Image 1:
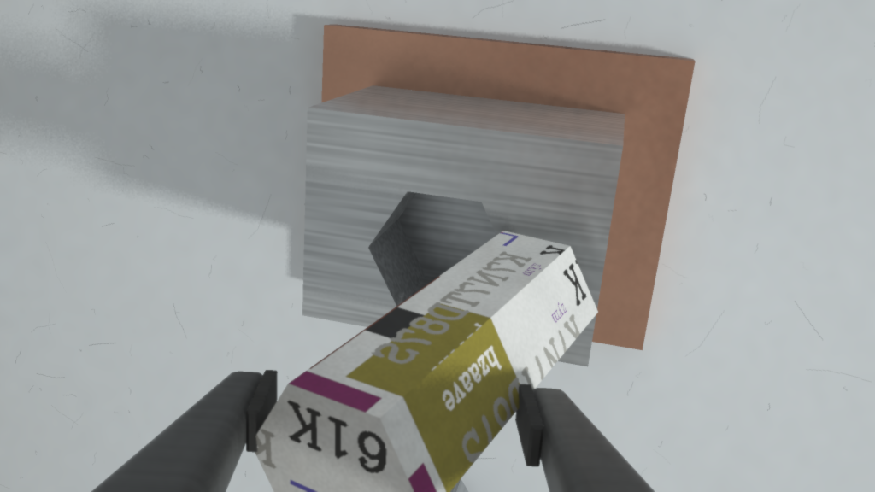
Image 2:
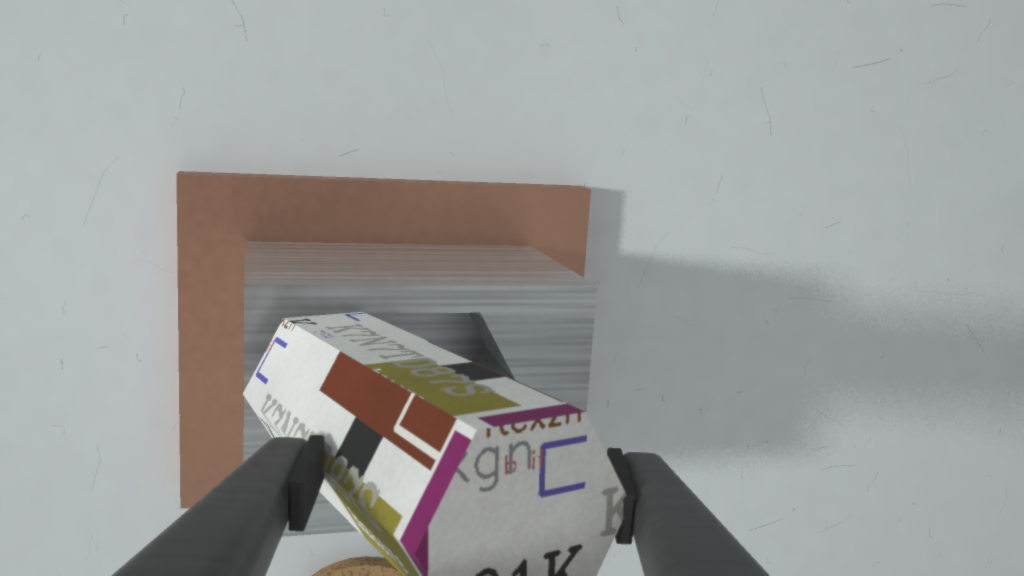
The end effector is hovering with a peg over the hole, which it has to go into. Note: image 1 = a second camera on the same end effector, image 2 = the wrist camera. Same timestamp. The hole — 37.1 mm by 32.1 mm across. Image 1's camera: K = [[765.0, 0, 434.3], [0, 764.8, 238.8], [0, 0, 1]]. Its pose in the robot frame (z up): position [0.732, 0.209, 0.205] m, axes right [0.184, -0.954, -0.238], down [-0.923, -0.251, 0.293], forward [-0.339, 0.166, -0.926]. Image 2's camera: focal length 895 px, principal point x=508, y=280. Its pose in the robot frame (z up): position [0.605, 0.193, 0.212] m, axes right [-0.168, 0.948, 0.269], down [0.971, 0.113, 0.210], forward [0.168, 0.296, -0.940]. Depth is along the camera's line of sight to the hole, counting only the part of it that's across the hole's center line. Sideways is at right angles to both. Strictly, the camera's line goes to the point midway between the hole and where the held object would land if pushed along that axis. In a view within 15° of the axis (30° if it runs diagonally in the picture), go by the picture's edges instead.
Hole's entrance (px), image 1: x=438, y=258
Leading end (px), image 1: x=530, y=294
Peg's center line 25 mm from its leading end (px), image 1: x=484, y=337
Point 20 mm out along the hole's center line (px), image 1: x=418, y=286
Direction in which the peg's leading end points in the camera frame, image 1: [0.49, -0.30, 0.82]
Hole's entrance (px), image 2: x=435, y=384
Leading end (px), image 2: x=324, y=383
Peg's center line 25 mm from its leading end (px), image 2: x=372, y=416
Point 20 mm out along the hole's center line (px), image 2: x=454, y=416
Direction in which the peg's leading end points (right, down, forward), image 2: [-0.52, -0.14, 0.85]
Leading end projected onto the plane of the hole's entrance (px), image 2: x=322, y=374
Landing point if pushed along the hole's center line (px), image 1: x=533, y=284
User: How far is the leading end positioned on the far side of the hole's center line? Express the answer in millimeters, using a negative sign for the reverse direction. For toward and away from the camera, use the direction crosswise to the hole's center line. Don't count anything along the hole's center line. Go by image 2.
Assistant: -12.3
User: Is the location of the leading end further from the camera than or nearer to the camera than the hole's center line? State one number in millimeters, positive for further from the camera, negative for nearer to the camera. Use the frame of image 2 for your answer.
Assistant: -12.3
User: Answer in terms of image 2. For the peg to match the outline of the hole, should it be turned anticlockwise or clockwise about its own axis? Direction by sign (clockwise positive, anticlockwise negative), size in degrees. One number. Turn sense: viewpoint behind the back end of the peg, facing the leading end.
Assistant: 1
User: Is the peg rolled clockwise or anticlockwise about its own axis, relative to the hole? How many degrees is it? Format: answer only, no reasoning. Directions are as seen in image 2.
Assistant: Anticlockwise, 1°
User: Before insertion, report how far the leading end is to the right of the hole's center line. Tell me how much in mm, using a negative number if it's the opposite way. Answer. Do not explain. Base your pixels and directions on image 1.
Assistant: 23.7
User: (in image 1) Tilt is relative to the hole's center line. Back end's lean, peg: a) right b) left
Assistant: b
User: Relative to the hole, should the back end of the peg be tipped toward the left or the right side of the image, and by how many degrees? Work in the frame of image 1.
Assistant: Toward the right side, 13 degrees
